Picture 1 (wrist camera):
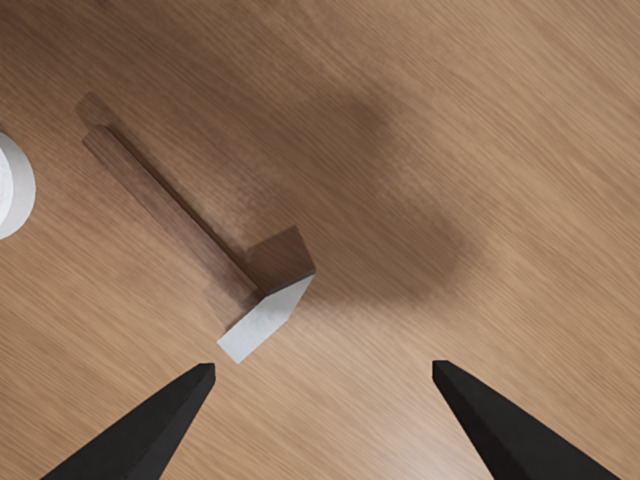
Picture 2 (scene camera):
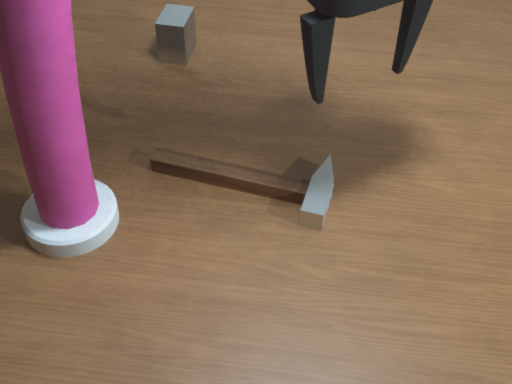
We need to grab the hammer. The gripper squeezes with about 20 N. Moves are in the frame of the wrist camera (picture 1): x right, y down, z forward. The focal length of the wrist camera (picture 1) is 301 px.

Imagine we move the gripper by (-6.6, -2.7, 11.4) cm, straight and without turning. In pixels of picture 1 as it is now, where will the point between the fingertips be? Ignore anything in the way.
(237, 273)

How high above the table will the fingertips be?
0.4 cm

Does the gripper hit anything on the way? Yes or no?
Yes

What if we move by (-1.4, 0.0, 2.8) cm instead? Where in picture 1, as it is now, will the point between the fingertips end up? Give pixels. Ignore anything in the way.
(295, 346)

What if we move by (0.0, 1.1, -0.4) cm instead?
(323, 402)

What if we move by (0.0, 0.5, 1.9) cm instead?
(323, 362)

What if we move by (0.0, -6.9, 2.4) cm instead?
(322, 206)

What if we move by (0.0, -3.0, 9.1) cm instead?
(322, 272)

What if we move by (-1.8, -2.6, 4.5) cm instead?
(290, 287)

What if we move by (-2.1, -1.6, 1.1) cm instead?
(274, 323)

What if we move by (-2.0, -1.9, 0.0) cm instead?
(274, 324)
